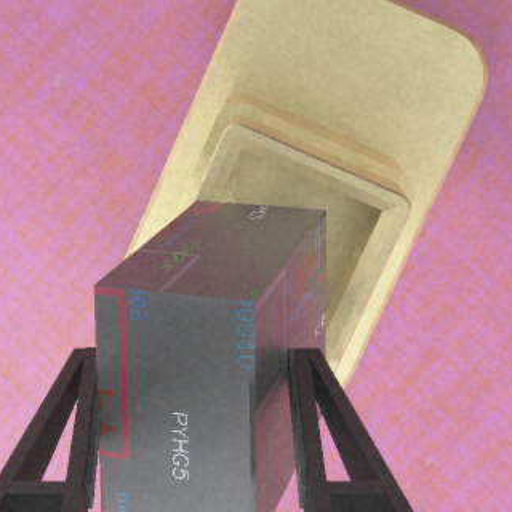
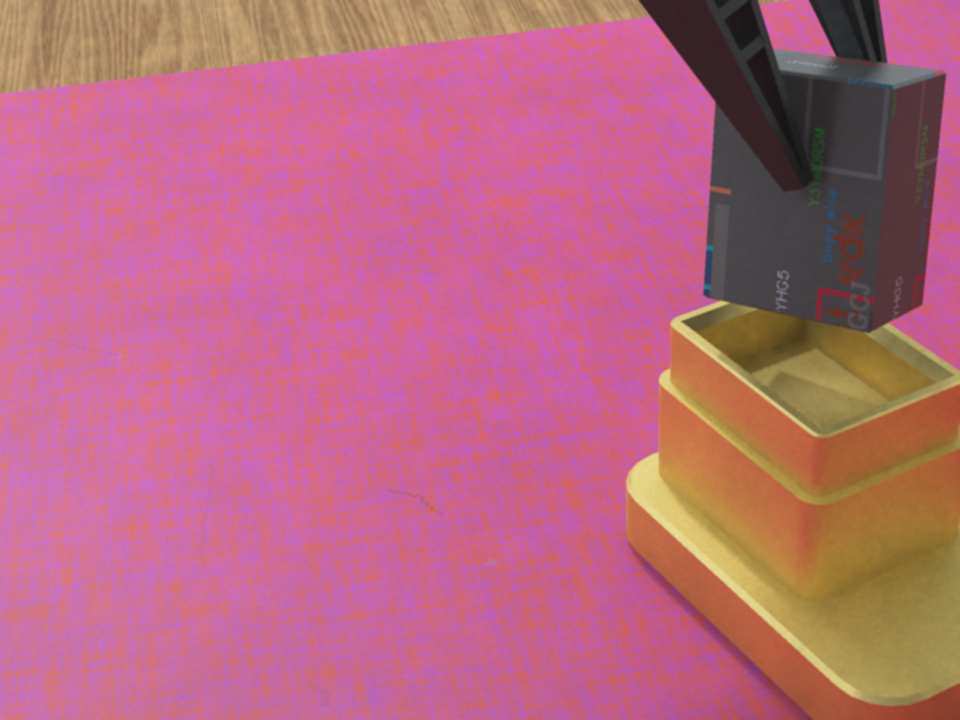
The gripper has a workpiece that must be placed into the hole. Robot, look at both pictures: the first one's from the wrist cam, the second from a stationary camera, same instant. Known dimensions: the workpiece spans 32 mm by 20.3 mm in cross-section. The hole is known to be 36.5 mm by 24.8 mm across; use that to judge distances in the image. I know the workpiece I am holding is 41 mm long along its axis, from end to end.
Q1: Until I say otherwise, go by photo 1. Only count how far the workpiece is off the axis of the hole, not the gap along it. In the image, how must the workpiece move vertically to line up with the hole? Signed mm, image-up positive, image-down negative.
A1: +1 mm
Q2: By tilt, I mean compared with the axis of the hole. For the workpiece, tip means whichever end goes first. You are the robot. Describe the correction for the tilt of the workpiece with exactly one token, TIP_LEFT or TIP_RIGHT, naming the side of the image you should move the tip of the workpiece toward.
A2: TIP_LEFT
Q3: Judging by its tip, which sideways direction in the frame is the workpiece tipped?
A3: Right
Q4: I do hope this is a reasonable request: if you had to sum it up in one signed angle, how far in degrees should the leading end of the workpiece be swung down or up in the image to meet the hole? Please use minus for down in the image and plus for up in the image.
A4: -5.6°
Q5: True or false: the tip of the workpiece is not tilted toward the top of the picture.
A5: False
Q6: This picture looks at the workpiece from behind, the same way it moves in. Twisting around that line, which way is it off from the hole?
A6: Counterclockwise.
